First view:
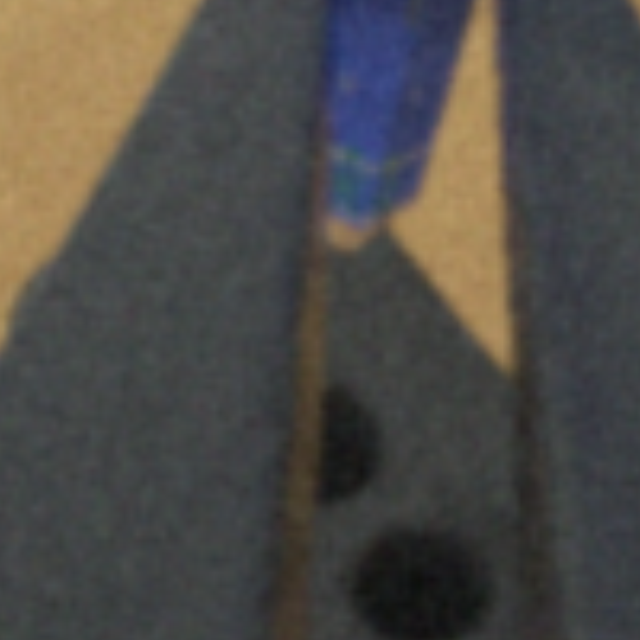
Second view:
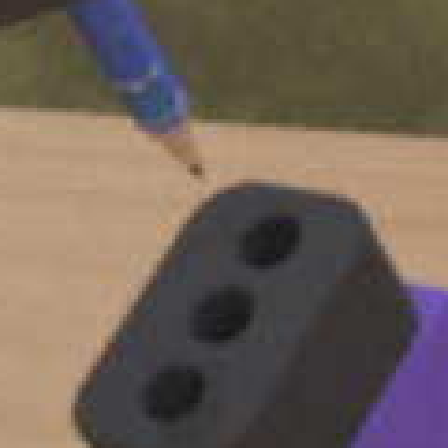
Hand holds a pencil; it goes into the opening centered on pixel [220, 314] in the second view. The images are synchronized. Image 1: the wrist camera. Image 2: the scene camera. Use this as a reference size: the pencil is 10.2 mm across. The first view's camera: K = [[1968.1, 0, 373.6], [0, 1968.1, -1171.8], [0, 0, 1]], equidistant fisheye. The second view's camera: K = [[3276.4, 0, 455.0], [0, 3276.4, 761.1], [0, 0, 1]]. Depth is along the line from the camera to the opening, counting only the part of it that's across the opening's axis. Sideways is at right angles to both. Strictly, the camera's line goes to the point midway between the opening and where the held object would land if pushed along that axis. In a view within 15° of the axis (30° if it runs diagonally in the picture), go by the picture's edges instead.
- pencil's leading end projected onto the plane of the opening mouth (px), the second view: x=269, y=289
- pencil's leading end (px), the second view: x=201, y=177
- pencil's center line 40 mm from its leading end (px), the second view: x=110, y=29
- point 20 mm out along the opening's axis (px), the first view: x=318, y=391
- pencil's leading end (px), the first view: x=342, y=250
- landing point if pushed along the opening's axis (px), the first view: x=335, y=353

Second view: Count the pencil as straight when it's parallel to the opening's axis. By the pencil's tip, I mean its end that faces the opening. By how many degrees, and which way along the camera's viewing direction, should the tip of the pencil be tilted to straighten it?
3.3° toward the camera

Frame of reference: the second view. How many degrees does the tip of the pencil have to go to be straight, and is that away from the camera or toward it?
3.3°, toward the camera
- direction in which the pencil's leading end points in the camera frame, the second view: [0.33, 0.49, 0.81]
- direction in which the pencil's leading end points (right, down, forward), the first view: [-0.09, 0.88, 0.46]
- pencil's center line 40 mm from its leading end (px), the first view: x=387, y=62
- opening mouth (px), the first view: x=315, y=445

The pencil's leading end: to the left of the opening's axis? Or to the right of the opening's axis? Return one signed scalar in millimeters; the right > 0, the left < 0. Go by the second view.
10

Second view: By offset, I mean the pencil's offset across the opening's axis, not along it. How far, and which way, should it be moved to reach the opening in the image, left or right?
10 mm left

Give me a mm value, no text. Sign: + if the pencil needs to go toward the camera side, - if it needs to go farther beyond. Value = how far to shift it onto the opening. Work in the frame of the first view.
11
